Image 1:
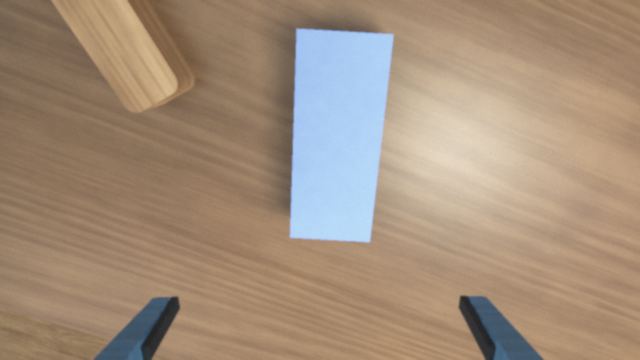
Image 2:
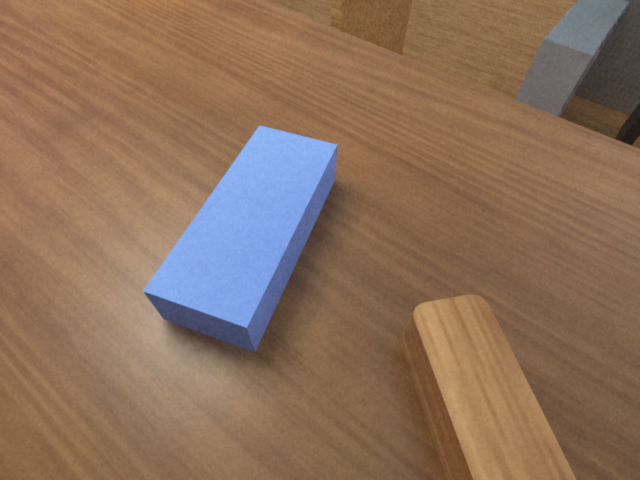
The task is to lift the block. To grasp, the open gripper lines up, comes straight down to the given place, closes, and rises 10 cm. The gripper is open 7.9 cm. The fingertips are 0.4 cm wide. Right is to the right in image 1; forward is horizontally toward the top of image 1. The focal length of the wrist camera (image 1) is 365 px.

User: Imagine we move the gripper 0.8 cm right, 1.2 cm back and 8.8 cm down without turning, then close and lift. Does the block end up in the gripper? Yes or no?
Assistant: Yes
